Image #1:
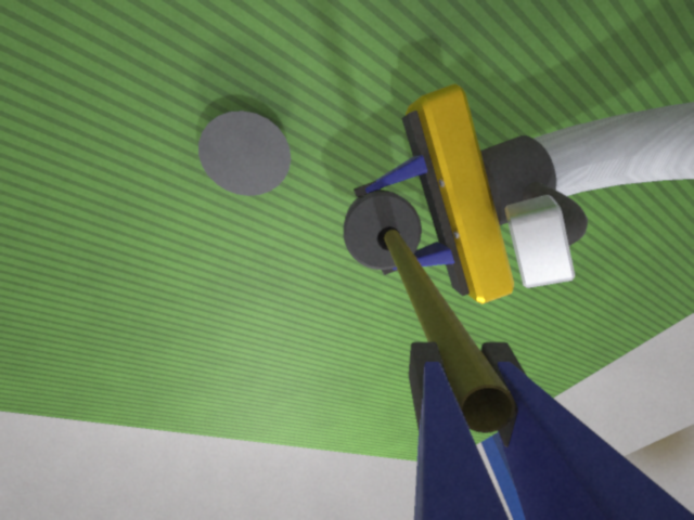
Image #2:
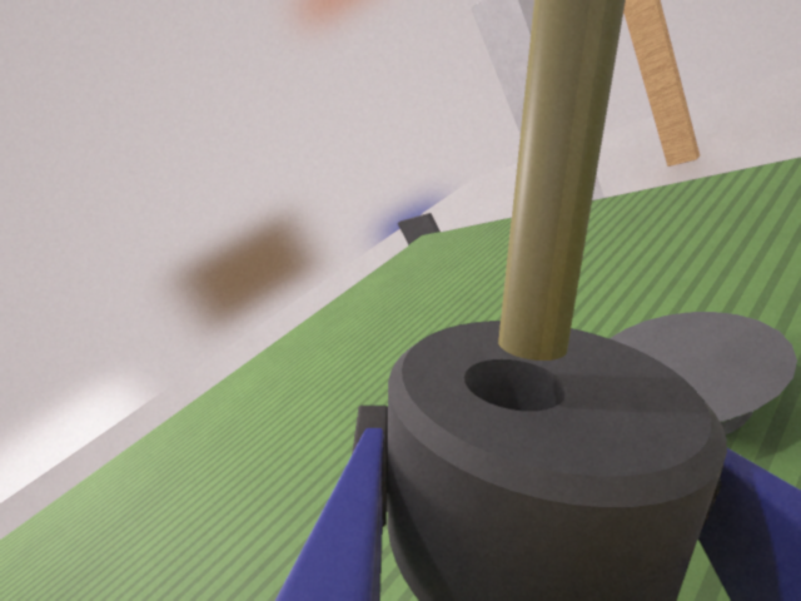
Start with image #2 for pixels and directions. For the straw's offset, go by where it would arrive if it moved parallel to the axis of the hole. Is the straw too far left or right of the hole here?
right
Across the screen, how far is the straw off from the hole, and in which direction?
2.0 mm to the right
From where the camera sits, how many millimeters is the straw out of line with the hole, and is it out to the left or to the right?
2.0 mm, to the right
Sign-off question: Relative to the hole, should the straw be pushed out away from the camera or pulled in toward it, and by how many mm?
Out away from the camera, 1.3 mm
